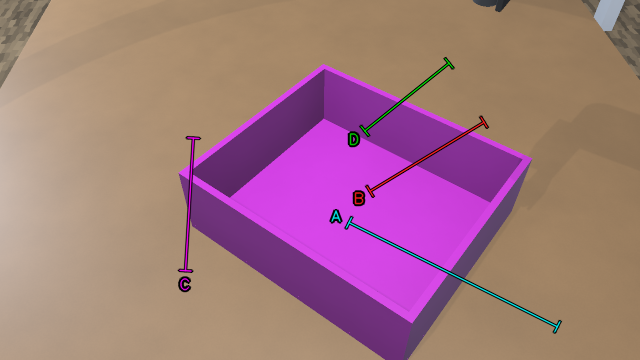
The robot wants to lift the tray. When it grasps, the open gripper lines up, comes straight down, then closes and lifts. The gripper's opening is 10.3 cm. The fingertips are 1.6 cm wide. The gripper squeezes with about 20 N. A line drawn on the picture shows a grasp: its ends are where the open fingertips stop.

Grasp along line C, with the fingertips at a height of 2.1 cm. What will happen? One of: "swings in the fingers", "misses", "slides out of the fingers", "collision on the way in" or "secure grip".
slides out of the fingers
